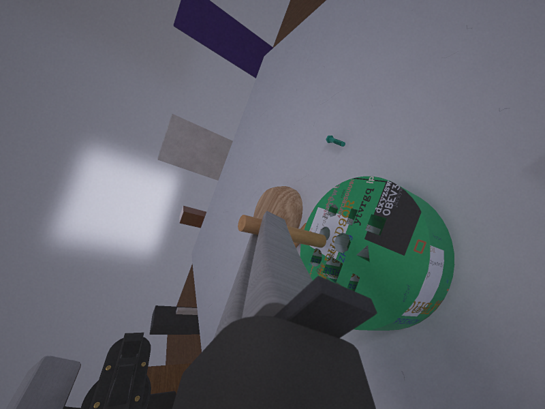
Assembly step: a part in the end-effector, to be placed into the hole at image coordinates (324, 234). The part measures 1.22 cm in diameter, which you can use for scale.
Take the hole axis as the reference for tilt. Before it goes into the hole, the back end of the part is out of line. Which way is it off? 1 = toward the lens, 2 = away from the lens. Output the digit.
1
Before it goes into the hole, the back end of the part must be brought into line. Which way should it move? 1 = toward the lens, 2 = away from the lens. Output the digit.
2
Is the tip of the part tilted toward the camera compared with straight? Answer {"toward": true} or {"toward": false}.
{"toward": false}
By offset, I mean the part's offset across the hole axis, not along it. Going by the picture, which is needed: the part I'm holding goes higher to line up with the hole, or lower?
higher
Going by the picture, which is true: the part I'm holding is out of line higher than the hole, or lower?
lower
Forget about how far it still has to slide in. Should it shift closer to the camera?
No
